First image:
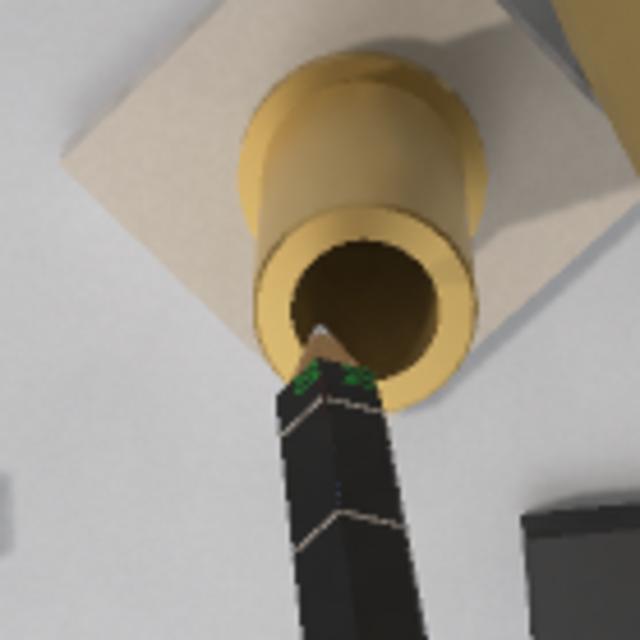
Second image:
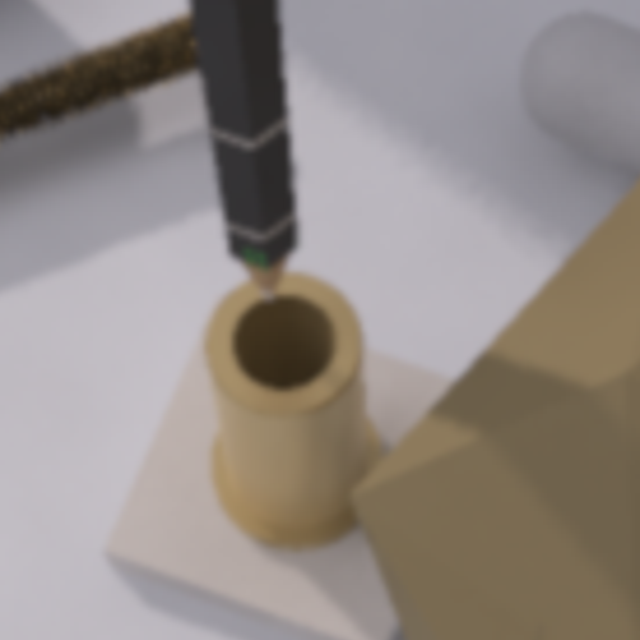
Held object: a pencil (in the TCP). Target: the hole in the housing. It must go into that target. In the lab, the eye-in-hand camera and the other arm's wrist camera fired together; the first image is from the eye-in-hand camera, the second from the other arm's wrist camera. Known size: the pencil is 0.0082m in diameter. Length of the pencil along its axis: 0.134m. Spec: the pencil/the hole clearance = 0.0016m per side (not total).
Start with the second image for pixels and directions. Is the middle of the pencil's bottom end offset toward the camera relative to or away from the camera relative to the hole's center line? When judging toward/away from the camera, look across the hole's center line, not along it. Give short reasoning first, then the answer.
The second image: leading end at (269, 296), hole at (284, 342)
The first image: leading end at (319, 330), hole at (365, 311)
Let g be the gap along the axis, d the offset away from the second image's camera, and s the offset to the right in the second image
s ≈ -1.0 mm
In the second image it looks 4.9 mm out along the axis: 0.44 g + 0.9 d = 4.9
In the first image it looks 1.3 mm out along the axis: 0.34 g - 0.31 d - 0.89 s = 1.3
Solving: g = 4.3 mm, d = 3.4 mm
=> away
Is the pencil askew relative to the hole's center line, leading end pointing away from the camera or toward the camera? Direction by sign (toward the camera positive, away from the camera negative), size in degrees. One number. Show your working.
If it were straight, the pencil would be seen about 27° from end-on
It's seen about 24° from end-on
Its back end leans 27 - 24 = 3° toward the camera, so its leading end points away from the camera
=> -3
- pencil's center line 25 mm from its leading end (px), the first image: (339, 466)
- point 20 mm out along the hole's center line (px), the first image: (367, 409)
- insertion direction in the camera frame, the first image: [-0.06, -0.43, 0.90]
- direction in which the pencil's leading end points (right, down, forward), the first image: [-0.12, -0.45, 0.89]
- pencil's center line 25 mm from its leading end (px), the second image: (256, 187)
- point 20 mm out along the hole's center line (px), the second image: (274, 250)
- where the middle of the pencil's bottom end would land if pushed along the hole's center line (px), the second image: (271, 315)
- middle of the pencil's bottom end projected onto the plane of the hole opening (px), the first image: (320, 310)
